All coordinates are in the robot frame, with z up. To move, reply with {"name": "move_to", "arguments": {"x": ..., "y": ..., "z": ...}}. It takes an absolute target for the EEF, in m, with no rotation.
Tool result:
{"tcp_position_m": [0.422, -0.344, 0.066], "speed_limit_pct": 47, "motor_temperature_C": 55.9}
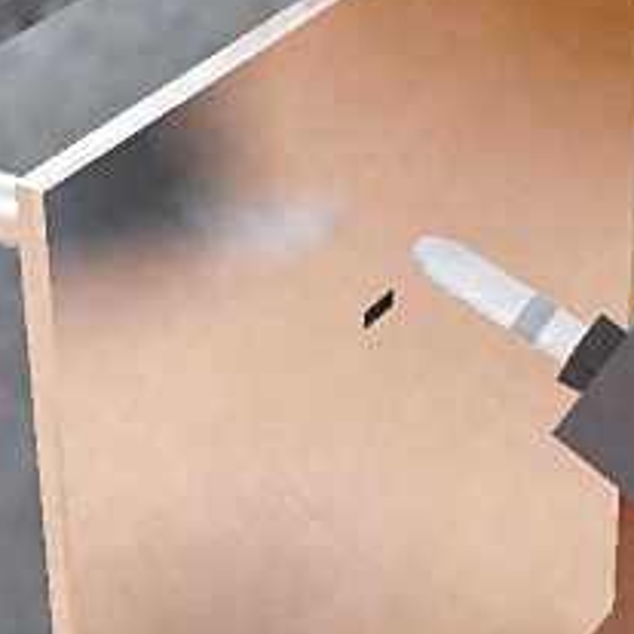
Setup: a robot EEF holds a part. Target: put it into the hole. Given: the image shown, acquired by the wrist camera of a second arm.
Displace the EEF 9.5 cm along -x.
{"name": "move_to", "arguments": {"x": 0.327, "y": -0.344, "z": 0.066}}
